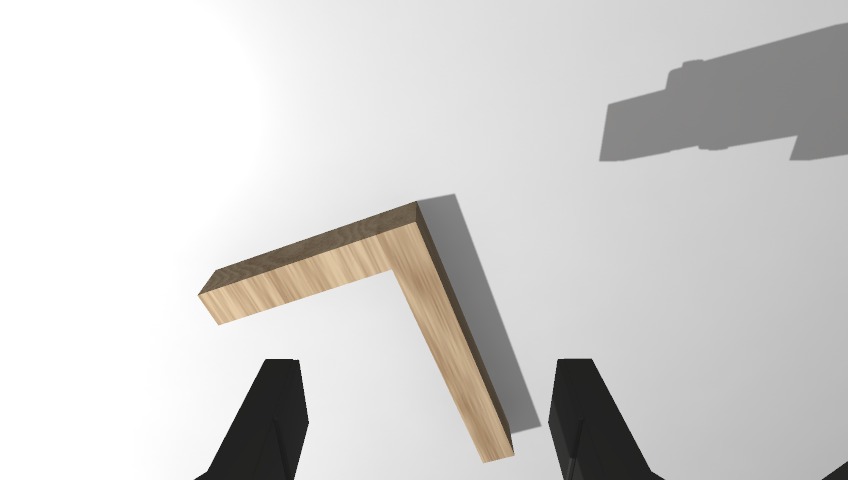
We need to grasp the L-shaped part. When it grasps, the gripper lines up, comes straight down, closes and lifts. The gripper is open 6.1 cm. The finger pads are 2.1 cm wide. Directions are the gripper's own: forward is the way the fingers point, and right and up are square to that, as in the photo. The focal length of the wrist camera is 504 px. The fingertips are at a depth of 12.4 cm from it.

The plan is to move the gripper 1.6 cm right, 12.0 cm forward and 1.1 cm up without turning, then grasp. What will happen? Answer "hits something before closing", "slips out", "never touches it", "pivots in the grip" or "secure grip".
never touches it
